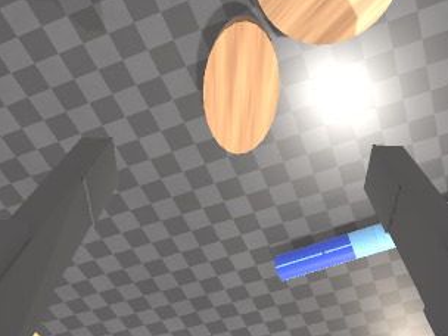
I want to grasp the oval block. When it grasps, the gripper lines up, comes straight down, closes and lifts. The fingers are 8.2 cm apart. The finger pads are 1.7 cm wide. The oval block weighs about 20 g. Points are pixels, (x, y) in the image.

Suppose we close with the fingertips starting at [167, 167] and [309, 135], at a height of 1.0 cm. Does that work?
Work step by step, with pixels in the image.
Way in: clear.
The fingers overlap it by 0.6 cm from their tips.
They meet a corner or a slope.
That's too steep for friction to hold.
Answer: No.
